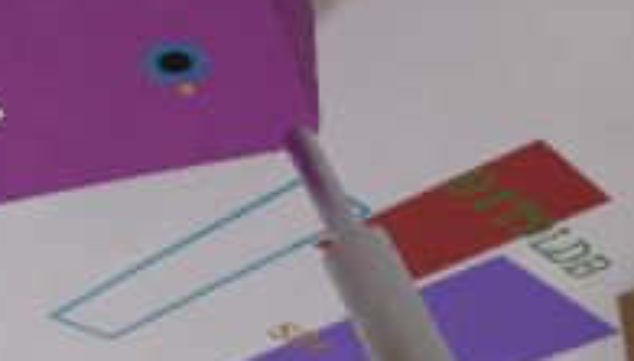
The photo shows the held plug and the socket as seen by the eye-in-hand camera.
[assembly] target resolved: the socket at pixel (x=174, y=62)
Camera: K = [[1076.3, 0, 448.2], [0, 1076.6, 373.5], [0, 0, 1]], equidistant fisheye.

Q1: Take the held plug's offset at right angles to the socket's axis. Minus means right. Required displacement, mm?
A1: 14.8 mm

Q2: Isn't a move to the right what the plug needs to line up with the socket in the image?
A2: No

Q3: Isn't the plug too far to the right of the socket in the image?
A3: Yes

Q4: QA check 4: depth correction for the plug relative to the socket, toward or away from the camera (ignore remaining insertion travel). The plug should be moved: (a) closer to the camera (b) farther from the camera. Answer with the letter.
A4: a

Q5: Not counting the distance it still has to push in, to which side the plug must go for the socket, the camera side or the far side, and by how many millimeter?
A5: To the camera side, 6.7 mm.

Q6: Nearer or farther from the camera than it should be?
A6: farther

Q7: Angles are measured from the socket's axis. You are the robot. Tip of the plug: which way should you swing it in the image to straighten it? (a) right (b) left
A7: a

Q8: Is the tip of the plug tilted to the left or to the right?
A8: The tip is tilted to the left.

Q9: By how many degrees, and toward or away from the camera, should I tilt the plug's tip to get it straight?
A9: 4 degrees, toward the camera.
